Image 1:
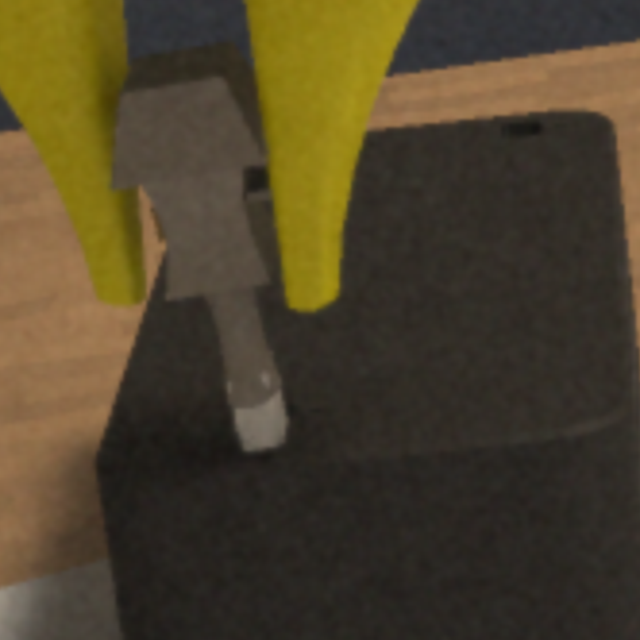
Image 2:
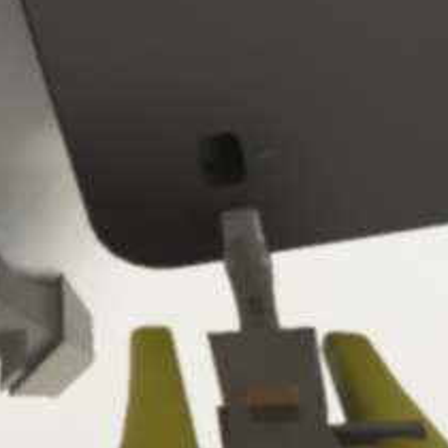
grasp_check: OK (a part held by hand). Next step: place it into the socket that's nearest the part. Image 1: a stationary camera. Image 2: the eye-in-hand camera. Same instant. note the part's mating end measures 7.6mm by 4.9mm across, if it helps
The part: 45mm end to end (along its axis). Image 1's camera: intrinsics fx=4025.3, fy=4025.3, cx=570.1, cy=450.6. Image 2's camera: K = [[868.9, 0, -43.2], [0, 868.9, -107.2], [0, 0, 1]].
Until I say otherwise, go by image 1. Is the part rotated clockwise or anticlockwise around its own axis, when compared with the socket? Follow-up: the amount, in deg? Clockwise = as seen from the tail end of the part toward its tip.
clockwise, 1.9 degrees
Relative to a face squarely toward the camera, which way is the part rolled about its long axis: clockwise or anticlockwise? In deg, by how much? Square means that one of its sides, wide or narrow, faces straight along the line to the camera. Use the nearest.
Hard to tell from this view: probably between 17.0 degrees clockwise and 11.0 degrees anticlockwise. A closer look or another angle would help.
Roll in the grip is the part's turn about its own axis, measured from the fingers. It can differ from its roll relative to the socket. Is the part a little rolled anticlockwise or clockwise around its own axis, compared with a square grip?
anticlockwise
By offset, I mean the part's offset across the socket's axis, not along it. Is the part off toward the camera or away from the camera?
toward the camera
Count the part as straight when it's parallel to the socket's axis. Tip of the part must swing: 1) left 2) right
1
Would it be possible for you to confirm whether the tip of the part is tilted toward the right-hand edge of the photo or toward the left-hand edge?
It is tilted toward the right-hand edge.
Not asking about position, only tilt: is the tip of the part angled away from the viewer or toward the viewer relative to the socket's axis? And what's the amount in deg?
away, 4.8 degrees
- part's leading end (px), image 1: (265, 435)
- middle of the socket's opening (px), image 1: (269, 414)
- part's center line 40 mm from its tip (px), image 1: (187, 111)
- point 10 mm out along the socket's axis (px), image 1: (258, 333)
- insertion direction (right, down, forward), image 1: [0.11, 0.94, 0.32]
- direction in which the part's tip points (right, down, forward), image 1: [0.18, 0.90, 0.40]
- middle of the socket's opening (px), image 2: (222, 160)
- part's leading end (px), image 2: (241, 228)
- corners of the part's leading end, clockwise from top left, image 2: (219, 210), (256, 207), (263, 246), (227, 249)
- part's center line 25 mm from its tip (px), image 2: (274, 404)
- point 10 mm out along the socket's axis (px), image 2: (237, 211)
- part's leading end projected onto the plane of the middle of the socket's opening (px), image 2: (240, 223)
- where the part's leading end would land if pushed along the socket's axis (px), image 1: (266, 443)
